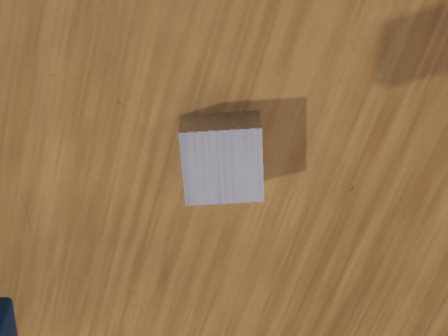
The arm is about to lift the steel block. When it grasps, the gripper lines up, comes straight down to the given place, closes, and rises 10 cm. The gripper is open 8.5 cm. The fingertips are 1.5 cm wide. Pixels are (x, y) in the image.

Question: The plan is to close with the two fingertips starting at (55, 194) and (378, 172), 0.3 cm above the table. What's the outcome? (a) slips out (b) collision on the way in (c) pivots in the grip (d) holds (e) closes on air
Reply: d
